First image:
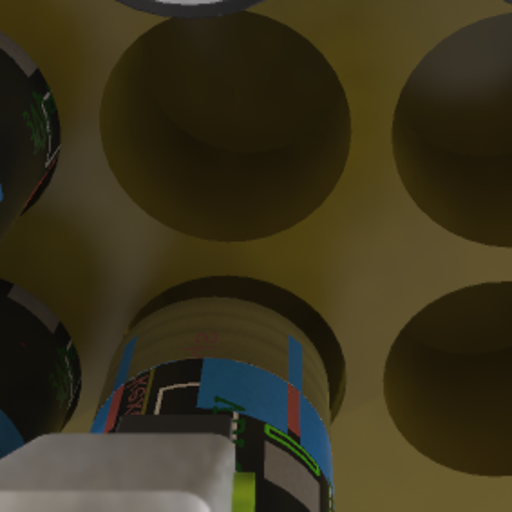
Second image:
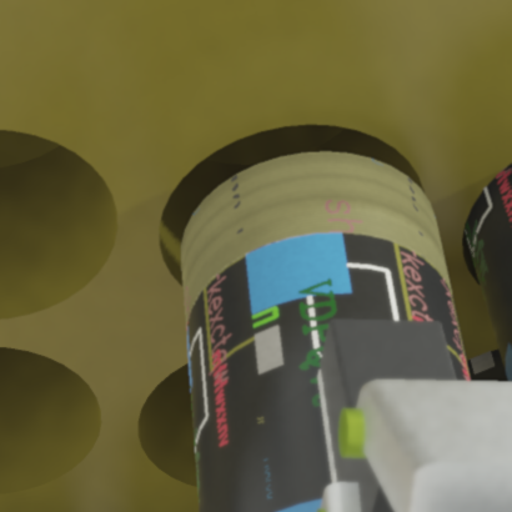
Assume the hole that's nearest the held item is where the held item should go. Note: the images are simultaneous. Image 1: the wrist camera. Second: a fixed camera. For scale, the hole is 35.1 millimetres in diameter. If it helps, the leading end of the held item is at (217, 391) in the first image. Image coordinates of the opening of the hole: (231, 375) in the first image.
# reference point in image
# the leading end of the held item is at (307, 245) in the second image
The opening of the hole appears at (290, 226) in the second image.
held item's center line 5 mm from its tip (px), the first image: (215, 413)
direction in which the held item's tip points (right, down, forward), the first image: [0.00, -0.33, 0.94]
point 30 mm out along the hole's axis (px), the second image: (324, 395)
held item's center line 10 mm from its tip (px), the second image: (314, 299)
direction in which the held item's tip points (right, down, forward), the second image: [0.05, -0.75, 0.66]
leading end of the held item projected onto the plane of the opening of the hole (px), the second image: (303, 225)
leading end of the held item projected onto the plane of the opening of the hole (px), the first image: (220, 376)
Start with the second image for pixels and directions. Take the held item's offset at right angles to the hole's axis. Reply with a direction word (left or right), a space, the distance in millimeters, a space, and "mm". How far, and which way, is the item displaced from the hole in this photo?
right 2 mm
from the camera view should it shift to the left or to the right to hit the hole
to the left
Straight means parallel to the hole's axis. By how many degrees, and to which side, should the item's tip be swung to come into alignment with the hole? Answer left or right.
2.3 degrees, left
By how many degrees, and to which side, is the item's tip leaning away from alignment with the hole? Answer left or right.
2.3 degrees, right
